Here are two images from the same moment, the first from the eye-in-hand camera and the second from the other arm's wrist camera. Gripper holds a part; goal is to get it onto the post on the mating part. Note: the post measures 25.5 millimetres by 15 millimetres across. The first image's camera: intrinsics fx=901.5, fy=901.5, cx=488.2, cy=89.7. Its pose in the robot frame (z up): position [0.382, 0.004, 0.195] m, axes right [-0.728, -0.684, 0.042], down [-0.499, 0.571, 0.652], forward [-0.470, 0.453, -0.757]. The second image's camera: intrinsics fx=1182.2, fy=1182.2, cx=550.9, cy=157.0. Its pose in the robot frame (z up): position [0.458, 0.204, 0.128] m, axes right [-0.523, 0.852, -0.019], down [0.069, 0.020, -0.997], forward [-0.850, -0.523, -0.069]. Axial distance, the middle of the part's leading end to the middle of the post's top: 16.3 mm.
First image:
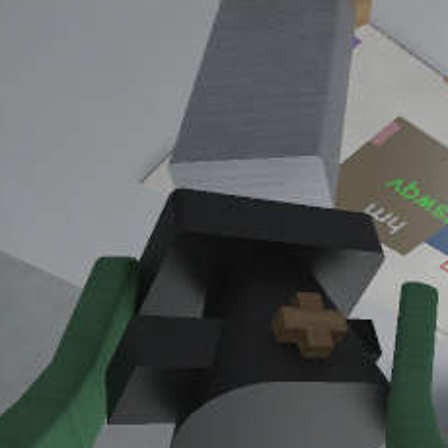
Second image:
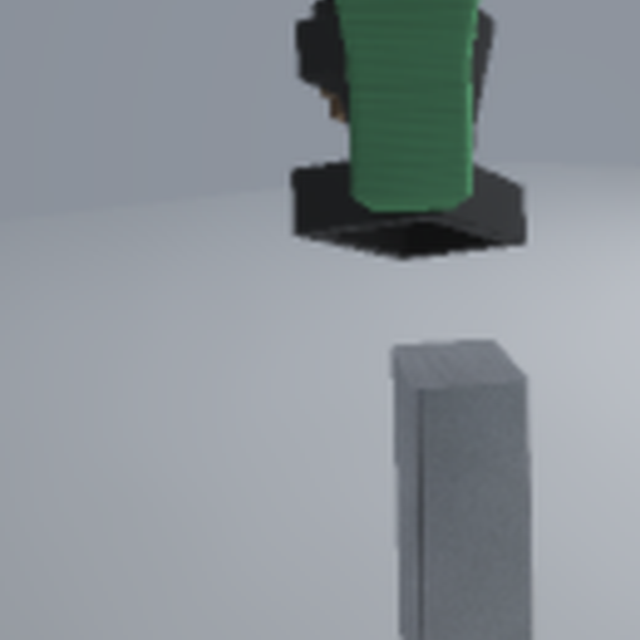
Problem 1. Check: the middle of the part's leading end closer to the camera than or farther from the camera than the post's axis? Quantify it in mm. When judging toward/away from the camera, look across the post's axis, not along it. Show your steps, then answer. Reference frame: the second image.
The second image: leading end at (417, 240), post at (456, 362)
The first image: leading end at (254, 249), post at (252, 190)
Let g be the gap along the axis, d the offset away from the second image's camera, and s the offset to the right in the second image
s ≈ -4.7 mm
In the second image it looks 16.6 mm out along the axis: 0.97 g + 0.24 d = 16.6
In the first image it looks 2.0 mm across the axis (right is positive): 0.98 d + 0.2 s = 2.0
Solving: g = 16.4 mm, d = 3.0 mm
=> 3.0 mm farther

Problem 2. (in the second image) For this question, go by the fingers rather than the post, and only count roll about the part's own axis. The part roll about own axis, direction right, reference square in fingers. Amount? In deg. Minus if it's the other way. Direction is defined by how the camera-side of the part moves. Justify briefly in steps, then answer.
Across its leading end, its midline runs from (349, 249) to (489, 230)
Square in the fingers, that would run from (339, 245) to (495, 235)
So it's rolled about 23° left
=> -23

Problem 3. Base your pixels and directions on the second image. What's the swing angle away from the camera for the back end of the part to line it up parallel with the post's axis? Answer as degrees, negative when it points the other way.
-17

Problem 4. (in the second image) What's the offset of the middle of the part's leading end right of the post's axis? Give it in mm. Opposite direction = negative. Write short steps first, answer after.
Leading end at (417, 240), post at (456, 362)
Gap along the axis ≈ 16.3 mm
Pushed straight on, it lands at (421, 358)
Its miss has a component of 35.0 px left
Scale that way ≈ 7.37 px/mm
Offset = 35.0 / 7.37 = 4.7 mm
=> -4.7

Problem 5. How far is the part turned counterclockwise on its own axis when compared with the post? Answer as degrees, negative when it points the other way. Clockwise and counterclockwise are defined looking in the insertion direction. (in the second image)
-33

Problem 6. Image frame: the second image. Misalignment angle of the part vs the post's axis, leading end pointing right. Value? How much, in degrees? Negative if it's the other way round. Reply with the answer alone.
2

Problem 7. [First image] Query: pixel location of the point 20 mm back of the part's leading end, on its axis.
(275, 357)

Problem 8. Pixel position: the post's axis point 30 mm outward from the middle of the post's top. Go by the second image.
(450, 140)

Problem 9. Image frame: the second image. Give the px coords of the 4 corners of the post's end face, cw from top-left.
(390, 345), (492, 338), (530, 380), (412, 390)

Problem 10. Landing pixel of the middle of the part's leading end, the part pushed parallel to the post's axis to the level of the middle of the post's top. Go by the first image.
(269, 171)

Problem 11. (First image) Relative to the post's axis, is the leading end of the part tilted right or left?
Left

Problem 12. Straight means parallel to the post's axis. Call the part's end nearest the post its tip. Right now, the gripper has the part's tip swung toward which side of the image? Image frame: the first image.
Left
